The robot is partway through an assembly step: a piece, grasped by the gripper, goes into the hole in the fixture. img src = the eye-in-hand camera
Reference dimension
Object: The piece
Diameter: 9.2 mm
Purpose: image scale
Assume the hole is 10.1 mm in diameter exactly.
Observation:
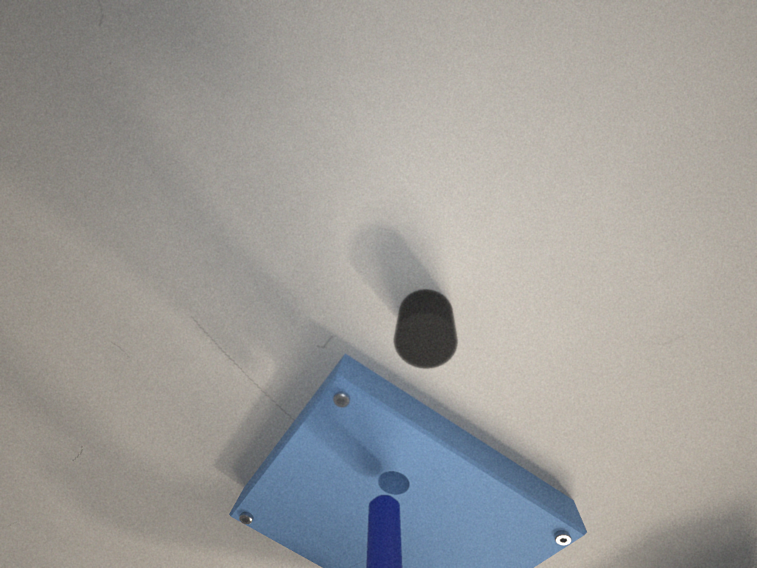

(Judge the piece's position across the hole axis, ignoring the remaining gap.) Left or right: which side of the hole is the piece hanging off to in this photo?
left
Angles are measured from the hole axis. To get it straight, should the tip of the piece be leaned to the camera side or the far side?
Lean it 5° to the far side.
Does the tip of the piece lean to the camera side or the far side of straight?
It leans to the camera side, by 5°.
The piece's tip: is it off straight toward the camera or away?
Toward, by 5°.
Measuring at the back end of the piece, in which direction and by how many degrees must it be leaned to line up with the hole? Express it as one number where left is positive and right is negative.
+7°
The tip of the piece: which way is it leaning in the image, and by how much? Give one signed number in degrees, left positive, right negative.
7°
